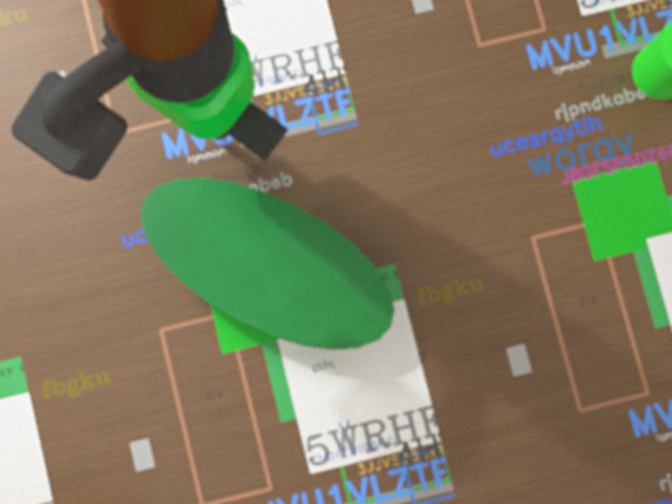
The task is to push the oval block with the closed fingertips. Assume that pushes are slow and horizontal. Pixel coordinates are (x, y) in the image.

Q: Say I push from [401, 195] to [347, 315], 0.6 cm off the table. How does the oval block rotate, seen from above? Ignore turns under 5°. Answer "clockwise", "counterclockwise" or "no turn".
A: clockwise
